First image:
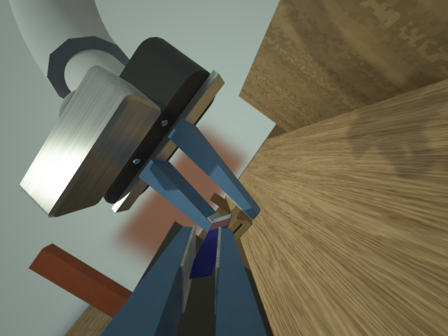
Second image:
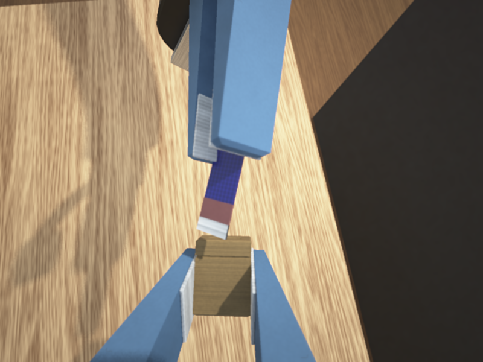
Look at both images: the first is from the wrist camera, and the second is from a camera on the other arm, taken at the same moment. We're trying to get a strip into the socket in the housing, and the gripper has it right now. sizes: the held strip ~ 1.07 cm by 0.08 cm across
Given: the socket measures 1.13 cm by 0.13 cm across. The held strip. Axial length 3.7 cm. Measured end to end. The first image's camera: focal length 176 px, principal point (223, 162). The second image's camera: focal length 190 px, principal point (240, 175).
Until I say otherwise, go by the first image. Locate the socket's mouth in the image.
(235, 231)
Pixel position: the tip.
(223, 217)
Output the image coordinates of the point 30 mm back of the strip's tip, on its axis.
(204, 260)
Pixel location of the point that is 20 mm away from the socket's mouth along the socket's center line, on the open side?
(234, 254)
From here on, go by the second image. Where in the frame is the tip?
(210, 233)
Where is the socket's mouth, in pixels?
(224, 237)
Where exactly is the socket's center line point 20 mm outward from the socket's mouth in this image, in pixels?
(226, 181)
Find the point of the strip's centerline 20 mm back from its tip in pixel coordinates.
(225, 168)
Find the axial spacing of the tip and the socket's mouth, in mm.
3.3 mm
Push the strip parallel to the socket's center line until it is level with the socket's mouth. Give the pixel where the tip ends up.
(210, 245)
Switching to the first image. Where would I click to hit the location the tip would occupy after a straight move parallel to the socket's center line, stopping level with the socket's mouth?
(223, 214)
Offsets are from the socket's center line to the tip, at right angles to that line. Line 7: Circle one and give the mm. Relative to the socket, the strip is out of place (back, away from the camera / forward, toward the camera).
Forward, toward the camera, 8.7 mm
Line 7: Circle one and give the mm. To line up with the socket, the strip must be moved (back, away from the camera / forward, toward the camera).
Back, away from the camera, 8.7 mm
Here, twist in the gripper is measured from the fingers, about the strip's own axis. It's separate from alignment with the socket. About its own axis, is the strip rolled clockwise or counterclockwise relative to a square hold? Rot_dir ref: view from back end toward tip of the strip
Counterclockwise
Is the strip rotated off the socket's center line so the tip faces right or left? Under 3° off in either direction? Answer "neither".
Right
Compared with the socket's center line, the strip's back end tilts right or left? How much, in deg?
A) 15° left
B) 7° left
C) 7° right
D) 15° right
B
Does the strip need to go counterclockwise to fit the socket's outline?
Yes
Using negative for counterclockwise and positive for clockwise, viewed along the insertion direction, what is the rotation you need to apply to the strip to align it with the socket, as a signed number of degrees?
-26°
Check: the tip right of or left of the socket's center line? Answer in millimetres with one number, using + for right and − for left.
-8.0
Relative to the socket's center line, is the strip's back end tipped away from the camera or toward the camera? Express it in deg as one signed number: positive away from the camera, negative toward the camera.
9
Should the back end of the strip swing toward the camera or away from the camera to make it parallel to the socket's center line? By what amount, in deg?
Toward, 9°
